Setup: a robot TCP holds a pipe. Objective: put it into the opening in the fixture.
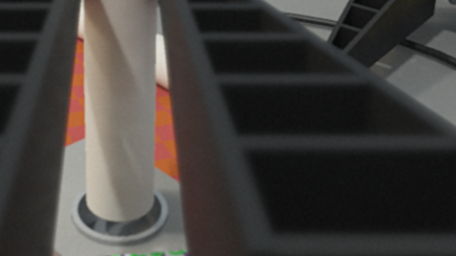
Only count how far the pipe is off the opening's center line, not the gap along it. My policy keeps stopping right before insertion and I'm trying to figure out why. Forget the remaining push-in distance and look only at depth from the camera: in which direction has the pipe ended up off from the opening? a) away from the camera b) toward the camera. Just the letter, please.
a
